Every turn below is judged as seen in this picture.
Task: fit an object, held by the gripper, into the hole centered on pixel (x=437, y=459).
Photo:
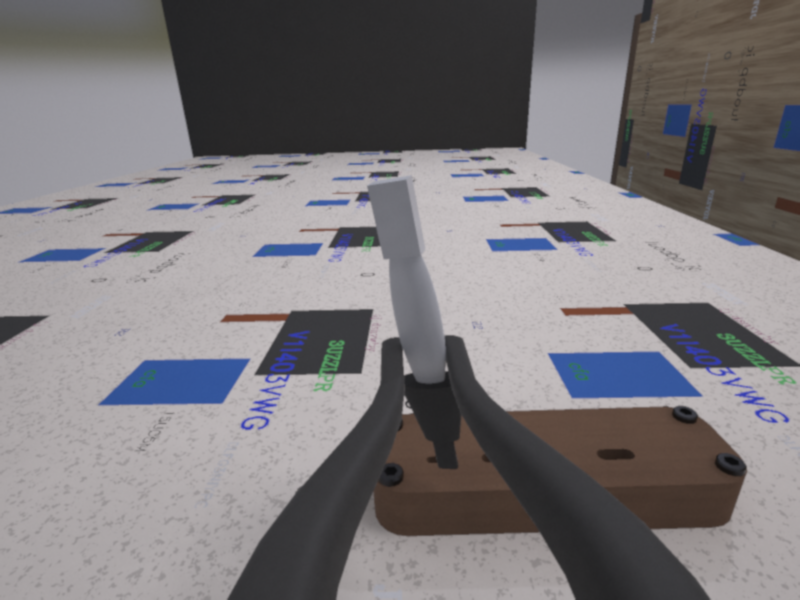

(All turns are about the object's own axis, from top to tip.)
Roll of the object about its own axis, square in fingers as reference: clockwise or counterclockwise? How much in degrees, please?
clockwise, 17.5°
